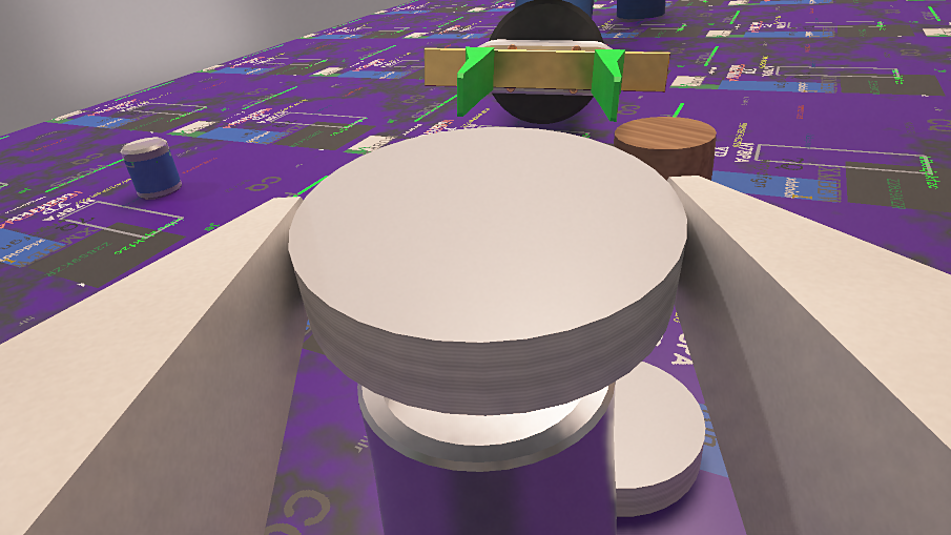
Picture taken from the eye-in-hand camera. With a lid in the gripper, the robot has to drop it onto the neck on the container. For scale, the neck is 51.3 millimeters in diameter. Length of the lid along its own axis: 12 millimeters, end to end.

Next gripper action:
Swing the lid's rear end 5° farther from the camera, pivoting on its lower end. Move the lid 2 mm left and 14 mm farther from the camera. Then push it straight on.
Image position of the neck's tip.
(483, 363)
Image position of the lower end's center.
(486, 274)
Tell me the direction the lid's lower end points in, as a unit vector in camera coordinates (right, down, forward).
[0.07, 0.81, 0.58]
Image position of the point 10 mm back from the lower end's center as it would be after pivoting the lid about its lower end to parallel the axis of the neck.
(481, 216)
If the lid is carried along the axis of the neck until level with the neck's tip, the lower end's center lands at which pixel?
(499, 413)
